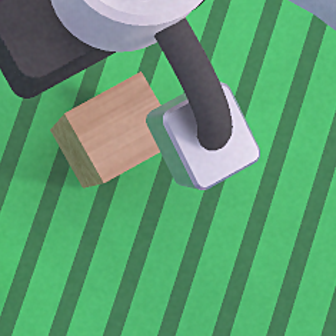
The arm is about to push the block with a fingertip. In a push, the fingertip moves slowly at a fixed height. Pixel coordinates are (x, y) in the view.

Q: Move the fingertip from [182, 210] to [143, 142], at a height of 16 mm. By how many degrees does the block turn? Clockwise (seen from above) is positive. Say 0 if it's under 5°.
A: -13
